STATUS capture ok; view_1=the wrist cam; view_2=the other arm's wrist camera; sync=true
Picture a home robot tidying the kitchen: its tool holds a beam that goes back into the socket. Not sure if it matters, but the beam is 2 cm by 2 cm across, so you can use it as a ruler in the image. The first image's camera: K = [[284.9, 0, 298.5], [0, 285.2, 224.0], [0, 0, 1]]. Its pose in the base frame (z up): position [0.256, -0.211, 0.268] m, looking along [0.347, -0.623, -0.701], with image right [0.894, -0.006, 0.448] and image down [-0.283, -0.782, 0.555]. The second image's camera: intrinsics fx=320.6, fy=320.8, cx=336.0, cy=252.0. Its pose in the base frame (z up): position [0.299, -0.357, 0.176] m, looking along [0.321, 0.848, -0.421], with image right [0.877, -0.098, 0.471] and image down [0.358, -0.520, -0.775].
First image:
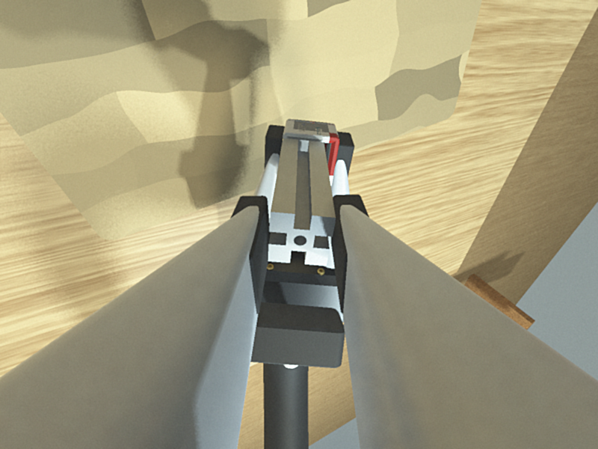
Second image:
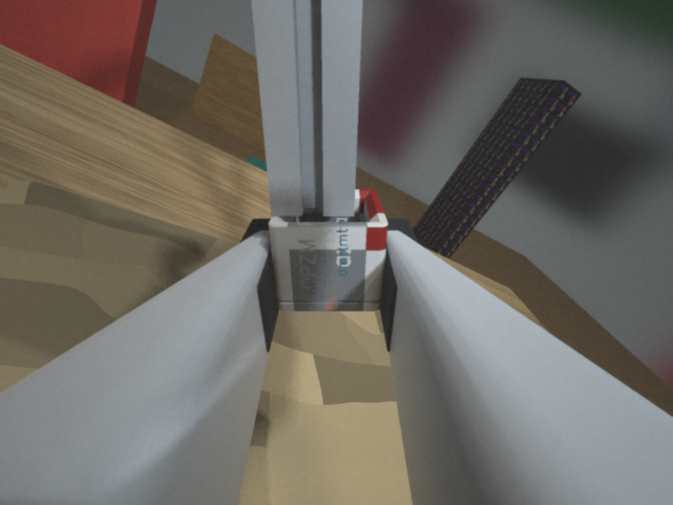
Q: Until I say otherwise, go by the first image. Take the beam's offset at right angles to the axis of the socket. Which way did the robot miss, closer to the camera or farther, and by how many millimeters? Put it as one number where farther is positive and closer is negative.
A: -1.5 mm
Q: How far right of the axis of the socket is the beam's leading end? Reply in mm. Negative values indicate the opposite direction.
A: -3.7
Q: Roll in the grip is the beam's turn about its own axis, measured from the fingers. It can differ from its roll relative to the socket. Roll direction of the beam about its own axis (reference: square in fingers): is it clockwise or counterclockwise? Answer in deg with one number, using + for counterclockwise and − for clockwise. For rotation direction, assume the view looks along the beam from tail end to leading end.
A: -7
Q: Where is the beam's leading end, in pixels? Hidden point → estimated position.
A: [301, 159]
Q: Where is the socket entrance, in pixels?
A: [308, 161]
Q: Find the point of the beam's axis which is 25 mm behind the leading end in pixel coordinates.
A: [301, 181]
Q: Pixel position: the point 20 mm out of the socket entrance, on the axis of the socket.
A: [308, 179]
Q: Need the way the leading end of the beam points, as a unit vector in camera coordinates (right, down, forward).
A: [0.01, -0.58, 0.81]
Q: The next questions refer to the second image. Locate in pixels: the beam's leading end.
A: [315, 202]
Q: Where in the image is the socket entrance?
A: [329, 204]
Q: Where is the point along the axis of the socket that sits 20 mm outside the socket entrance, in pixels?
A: [328, 124]
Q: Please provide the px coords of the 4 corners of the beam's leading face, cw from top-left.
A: [283, 190], [350, 191], [354, 216], [271, 215]
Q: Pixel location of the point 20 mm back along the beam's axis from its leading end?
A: [313, 122]
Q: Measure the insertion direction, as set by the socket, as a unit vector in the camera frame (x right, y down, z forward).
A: [0.00, 0.88, 0.47]
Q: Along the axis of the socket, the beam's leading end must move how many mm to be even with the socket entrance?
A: 0.3 mm
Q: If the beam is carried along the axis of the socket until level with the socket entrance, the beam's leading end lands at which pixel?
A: [315, 203]
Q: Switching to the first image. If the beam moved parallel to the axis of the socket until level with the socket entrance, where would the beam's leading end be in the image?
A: [301, 159]
